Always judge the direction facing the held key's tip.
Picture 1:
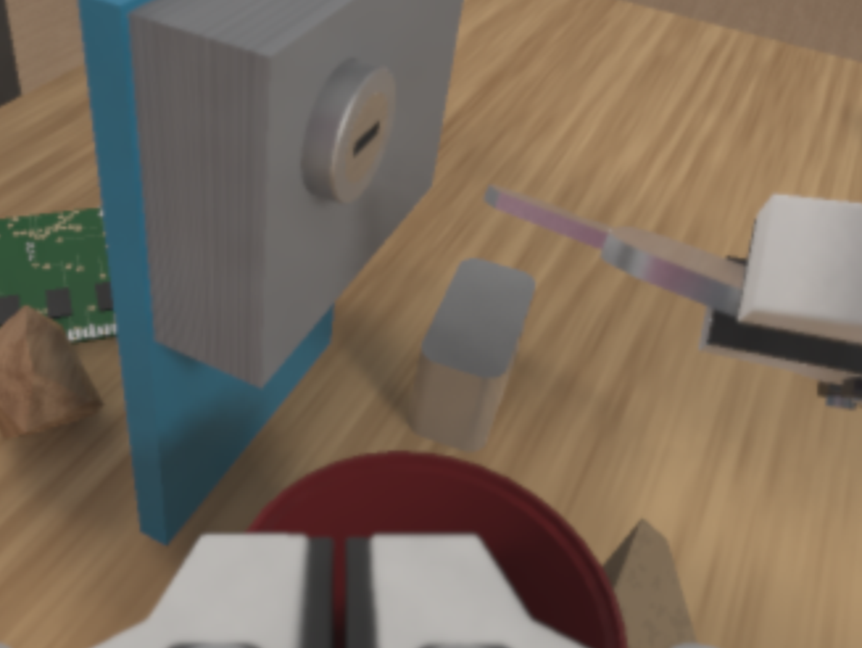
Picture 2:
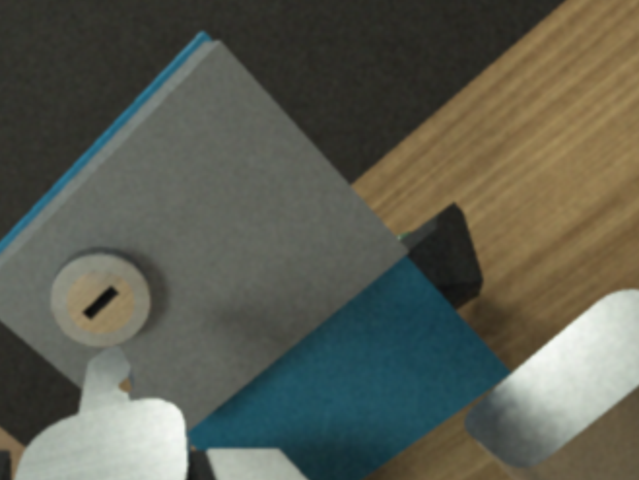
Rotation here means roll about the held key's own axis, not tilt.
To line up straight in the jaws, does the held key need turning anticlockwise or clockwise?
Anticlockwise
